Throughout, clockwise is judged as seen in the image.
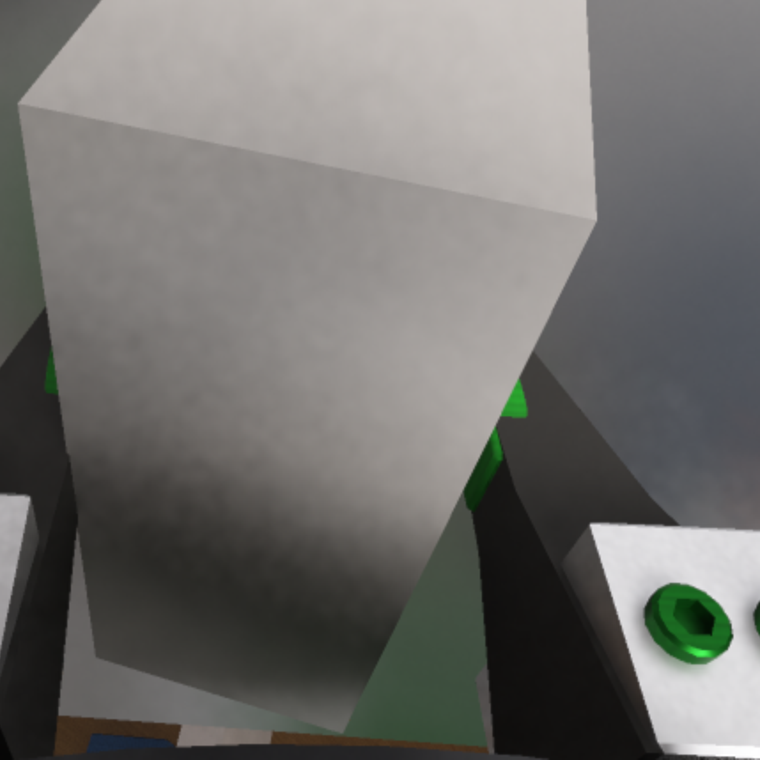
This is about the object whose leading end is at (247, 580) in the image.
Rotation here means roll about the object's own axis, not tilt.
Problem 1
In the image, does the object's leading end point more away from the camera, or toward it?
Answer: away
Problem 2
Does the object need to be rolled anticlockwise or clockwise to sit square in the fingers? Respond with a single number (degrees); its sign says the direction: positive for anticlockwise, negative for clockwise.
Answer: 14
